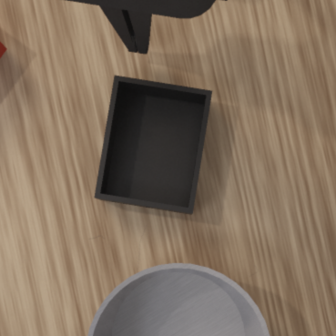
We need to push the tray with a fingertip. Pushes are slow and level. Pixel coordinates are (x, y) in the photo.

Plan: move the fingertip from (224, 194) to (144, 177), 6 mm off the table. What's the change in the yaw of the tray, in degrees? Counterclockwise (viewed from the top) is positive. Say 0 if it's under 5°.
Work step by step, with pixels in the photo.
In the photo, it goes mostly left.
The center of mass is at (154, 148).
The push's line passes below the center of mass.
Pushing left, below the center of mass, turns it clockwise.
Answer: -34
